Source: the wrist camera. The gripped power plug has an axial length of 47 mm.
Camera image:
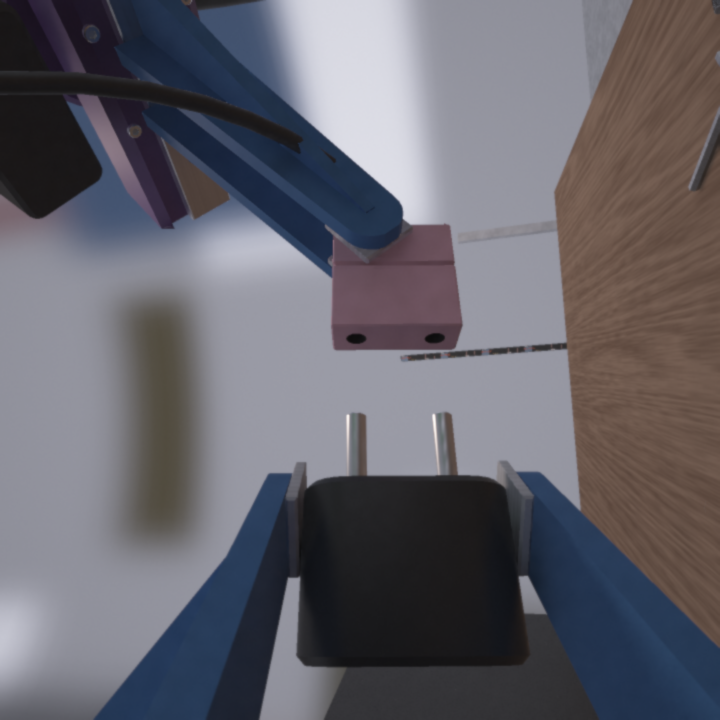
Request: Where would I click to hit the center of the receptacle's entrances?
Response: (395, 338)
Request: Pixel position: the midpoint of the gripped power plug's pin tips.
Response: (399, 414)
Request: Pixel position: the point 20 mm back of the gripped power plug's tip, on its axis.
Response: (403, 505)
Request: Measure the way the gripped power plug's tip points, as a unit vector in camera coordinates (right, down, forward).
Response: [-0.01, -0.87, 0.49]
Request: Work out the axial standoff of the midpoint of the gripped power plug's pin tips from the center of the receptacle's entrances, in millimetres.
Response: 19.8
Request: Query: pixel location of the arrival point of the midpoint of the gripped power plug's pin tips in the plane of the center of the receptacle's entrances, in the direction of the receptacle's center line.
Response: (395, 338)
